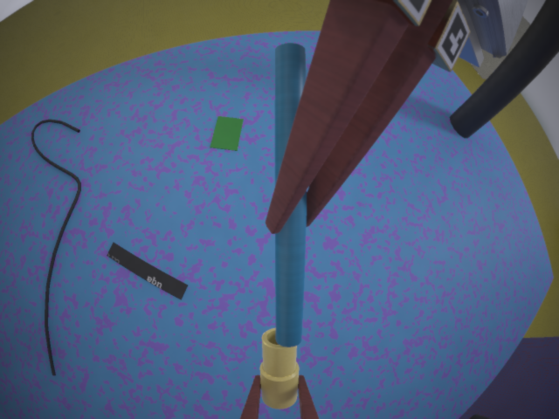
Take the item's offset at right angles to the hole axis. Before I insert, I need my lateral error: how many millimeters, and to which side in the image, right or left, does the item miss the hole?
4 mm, right

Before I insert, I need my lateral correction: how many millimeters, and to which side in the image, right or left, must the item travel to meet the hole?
4 mm, left

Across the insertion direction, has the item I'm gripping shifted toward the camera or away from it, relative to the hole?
It has shifted toward the camera.
